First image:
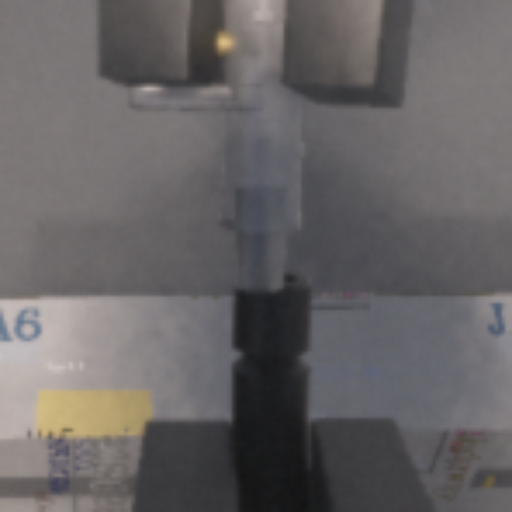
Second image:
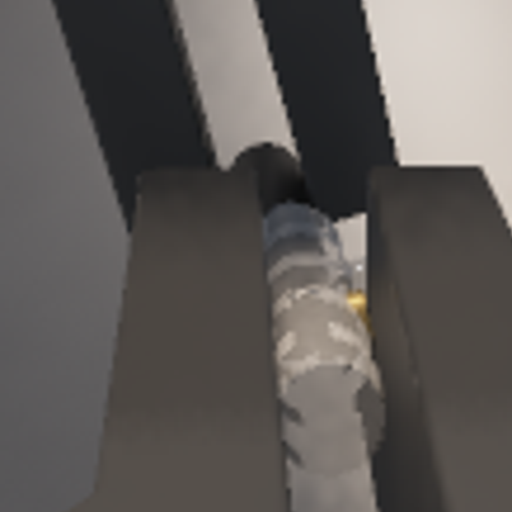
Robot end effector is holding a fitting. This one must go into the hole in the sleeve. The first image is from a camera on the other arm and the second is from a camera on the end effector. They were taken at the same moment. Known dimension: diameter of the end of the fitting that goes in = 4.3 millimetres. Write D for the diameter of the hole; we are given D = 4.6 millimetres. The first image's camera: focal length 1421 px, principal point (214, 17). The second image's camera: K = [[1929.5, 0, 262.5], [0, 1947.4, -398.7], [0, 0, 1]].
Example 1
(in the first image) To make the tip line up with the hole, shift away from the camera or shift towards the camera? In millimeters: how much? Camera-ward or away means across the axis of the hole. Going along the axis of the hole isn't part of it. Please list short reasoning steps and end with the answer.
The first image: tip at (259, 285), hole at (272, 278)
The second image: tip at (289, 230), hole at (290, 315)
Let g be the gap along the axis, d the offset away from the first image's camera, and s the offset to the right in the first image
s ≈ -1.2 mm
In the first image it looks -0.7 mm out along the axis: 0.98 g + 0.22 d = -0.7
In the second image it looks -5.8 mm out along the axis: 0.35 g + 0.94 d + 0.01 s = -5.8
Solving: g = 0.7 mm, d = -6.4 mm
Answer: away, 6.4 mm
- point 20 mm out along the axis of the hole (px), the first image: (276, 56)
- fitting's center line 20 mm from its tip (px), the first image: (263, 52)
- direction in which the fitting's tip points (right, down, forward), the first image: [-0.02, 1.00, 0.04]
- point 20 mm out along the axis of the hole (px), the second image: (311, 426)
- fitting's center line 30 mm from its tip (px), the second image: (323, 390)
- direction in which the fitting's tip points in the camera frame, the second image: [-0.05, 0.00, 1.00]
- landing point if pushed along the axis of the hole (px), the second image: (289, 227)
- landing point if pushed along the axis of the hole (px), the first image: (258, 295)
